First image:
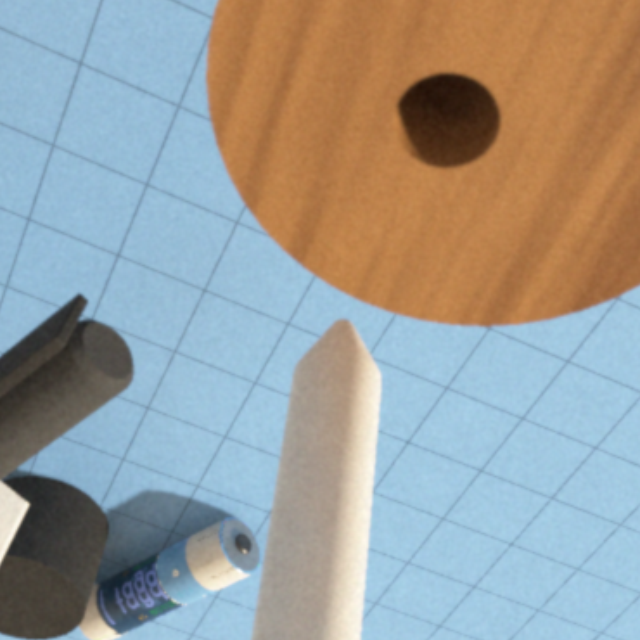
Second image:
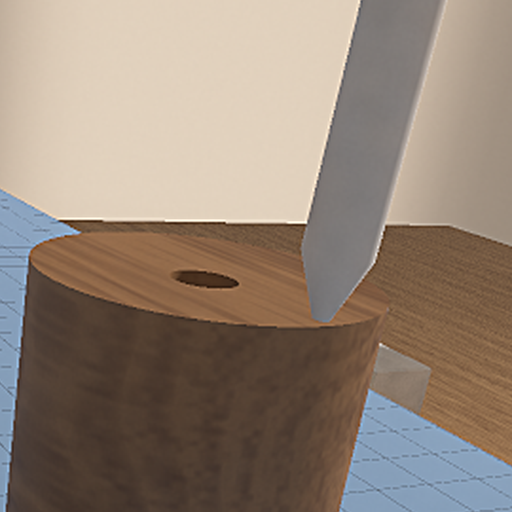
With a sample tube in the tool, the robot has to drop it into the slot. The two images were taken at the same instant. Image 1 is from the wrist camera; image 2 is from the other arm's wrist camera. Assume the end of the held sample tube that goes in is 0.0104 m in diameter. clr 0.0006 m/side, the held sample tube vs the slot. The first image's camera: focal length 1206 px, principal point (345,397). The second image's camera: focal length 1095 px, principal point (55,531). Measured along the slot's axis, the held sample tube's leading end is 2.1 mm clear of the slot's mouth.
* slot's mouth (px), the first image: (446,121)
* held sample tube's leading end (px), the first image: (343,326)
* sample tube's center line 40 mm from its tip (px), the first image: (311,592)
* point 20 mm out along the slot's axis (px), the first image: (443,226)
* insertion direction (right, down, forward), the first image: [0.08, -0.67, 0.74]
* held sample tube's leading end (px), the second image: (321,319)
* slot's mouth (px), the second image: (204,279)
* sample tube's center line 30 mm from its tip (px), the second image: (378,97)
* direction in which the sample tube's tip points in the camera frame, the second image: [-0.13, 0.87, 0.47]
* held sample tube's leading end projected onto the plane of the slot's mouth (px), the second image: (317,333)
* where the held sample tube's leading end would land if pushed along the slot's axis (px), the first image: (344,315)
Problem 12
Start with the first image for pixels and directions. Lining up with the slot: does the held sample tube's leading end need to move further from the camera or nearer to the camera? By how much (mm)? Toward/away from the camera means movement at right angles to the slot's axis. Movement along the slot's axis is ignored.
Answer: nearer, 28.0 mm
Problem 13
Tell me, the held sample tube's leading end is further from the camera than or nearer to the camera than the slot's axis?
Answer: further
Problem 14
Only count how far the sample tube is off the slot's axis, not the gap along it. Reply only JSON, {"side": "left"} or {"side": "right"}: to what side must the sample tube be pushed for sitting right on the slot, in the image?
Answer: {"side": "right"}
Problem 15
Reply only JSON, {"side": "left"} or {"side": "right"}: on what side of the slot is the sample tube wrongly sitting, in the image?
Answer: {"side": "left"}
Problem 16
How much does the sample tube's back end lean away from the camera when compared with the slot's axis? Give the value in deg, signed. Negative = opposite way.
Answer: 2
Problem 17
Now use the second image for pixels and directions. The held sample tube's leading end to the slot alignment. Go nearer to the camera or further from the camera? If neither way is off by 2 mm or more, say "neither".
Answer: further
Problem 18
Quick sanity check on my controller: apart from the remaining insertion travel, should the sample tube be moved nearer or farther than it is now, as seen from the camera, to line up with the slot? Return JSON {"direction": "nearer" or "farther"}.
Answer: {"direction": "farther"}
